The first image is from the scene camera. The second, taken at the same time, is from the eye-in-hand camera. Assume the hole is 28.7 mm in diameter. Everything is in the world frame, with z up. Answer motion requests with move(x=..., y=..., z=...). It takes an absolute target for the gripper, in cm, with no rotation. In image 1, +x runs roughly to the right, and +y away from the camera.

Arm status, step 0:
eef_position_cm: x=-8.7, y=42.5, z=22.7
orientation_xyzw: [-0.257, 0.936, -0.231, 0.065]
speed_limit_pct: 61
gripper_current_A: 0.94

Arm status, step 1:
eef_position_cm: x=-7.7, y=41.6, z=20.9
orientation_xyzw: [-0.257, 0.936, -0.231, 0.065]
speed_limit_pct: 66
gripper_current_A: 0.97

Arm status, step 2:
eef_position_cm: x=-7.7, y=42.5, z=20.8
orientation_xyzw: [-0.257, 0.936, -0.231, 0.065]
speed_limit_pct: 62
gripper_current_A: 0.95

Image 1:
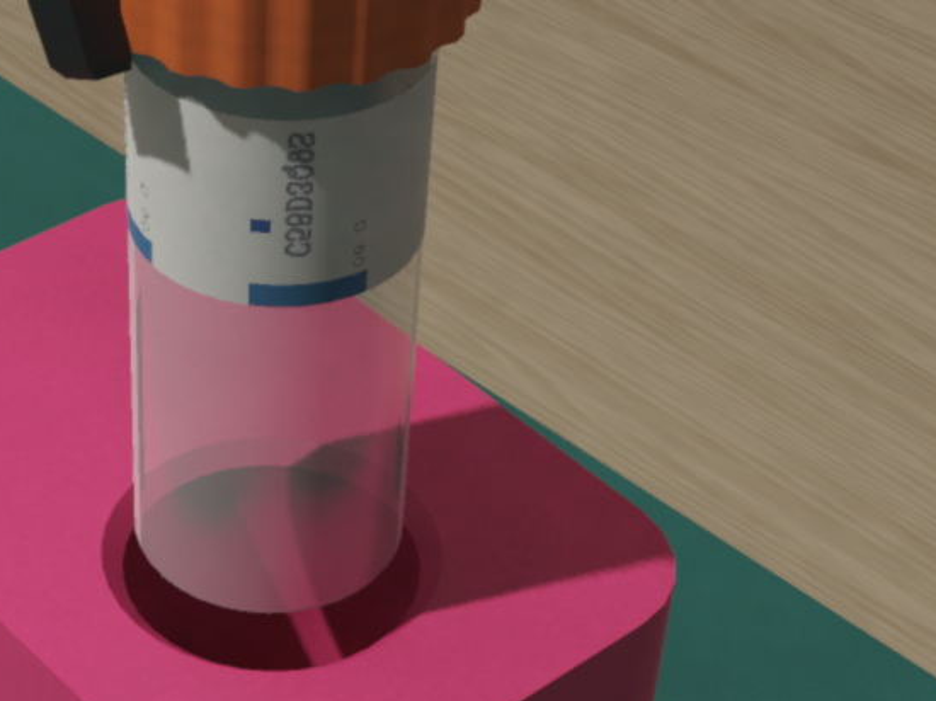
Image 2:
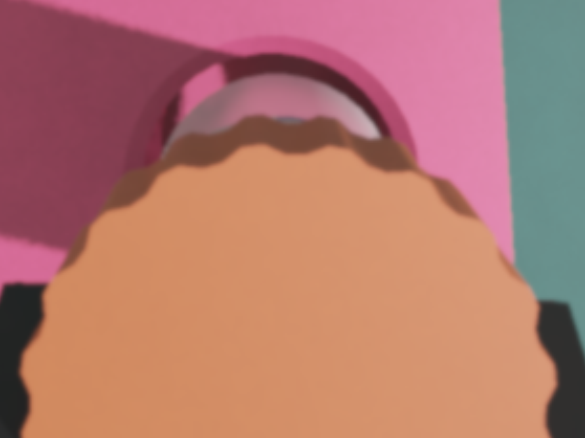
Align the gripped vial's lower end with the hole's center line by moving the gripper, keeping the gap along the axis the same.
move(x=-7.7, y=42.5, z=20.8)

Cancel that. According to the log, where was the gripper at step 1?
x=-7.7, y=41.6, z=20.9

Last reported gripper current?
0.95 A
